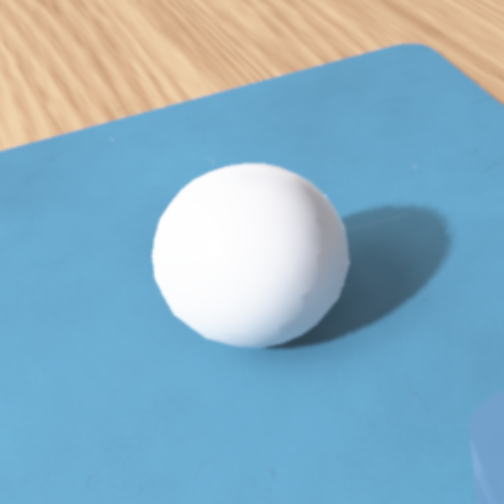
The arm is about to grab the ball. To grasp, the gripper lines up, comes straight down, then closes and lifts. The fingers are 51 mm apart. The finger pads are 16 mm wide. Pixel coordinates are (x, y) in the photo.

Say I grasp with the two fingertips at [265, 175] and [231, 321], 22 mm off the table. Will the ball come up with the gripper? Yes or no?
Yes
